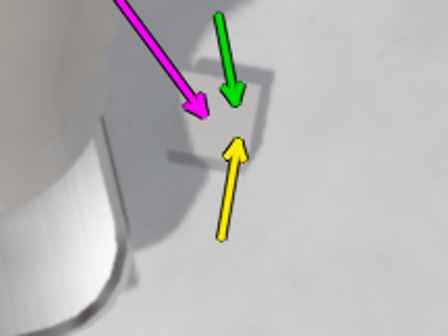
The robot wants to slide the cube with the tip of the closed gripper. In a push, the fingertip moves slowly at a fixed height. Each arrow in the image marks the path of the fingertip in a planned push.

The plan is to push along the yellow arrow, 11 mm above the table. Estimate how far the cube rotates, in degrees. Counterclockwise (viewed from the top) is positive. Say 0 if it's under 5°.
25
